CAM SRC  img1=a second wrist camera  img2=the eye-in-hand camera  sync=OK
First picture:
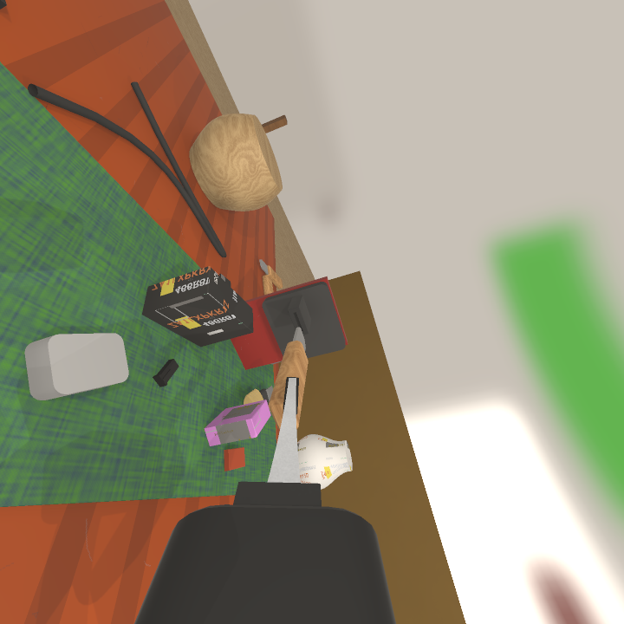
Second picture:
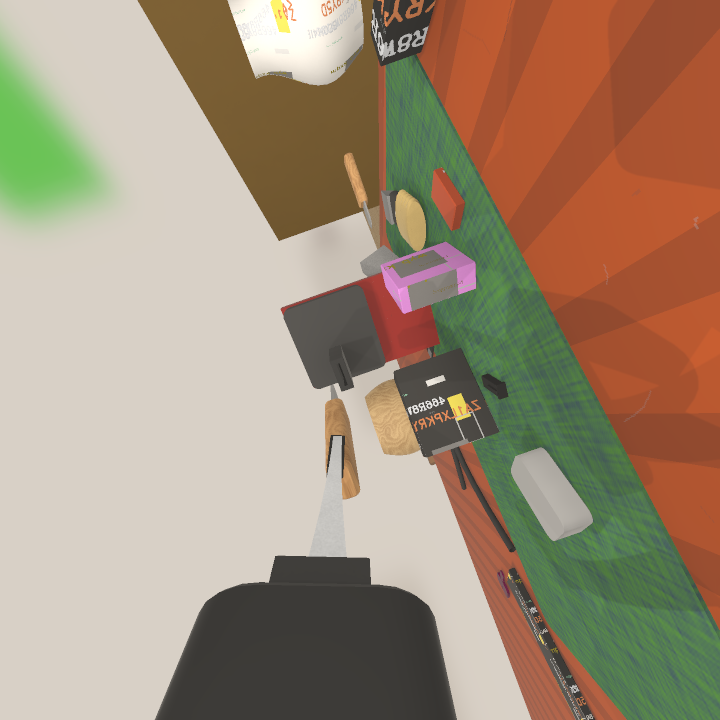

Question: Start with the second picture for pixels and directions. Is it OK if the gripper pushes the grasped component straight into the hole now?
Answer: No. Twist the grasped component 2° anticlockwise, as seen from its tail end. Move the grasped component 7 mm to the right and 2 mm nearer to the camera. Then slide it straight in.

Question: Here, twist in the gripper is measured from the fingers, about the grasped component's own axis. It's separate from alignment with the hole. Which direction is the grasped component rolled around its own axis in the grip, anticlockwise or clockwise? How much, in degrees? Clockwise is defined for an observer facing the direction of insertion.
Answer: 20° anticlockwise
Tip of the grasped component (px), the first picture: (302, 333)
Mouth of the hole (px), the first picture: (298, 322)
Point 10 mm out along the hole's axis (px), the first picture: (297, 326)
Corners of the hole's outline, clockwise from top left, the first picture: (293, 312), (296, 312), (303, 331), (300, 331)
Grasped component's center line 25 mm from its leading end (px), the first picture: (298, 347)
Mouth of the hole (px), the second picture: (342, 374)
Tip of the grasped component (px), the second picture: (335, 392)
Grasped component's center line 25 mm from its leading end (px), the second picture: (336, 407)
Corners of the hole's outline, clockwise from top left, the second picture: (336, 364), (339, 363), (347, 384), (344, 386)
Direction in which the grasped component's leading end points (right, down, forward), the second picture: [-0.11, -0.33, 0.94]
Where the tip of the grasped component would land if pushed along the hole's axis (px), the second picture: (334, 377)
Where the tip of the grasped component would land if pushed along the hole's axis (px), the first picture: (305, 320)
